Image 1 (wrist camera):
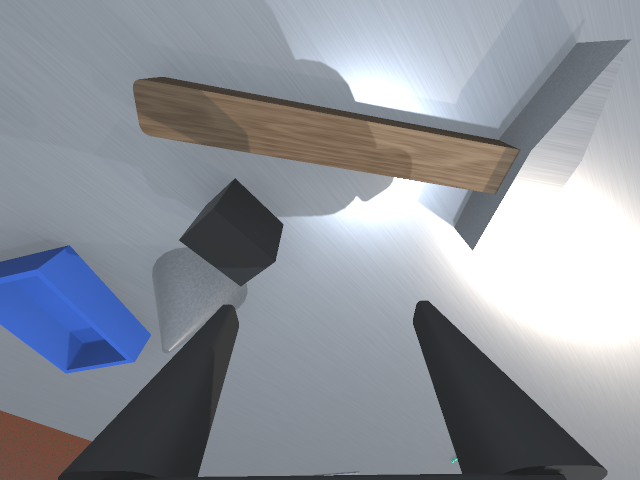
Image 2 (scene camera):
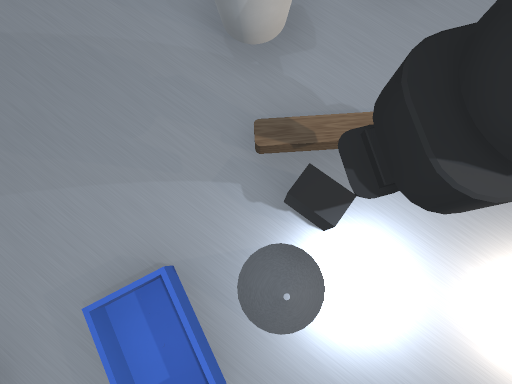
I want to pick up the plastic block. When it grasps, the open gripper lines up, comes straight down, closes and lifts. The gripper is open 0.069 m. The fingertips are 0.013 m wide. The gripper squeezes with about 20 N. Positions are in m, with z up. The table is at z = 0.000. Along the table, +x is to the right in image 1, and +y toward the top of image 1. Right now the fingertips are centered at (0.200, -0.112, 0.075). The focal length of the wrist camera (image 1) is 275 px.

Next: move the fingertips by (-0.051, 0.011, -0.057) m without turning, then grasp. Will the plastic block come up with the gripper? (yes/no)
yes

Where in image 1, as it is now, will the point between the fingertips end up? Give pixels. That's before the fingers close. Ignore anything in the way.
(229, 217)

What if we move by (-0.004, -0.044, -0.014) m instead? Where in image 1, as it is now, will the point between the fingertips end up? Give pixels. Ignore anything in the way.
(315, 350)

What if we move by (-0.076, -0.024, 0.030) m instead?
(106, 427)
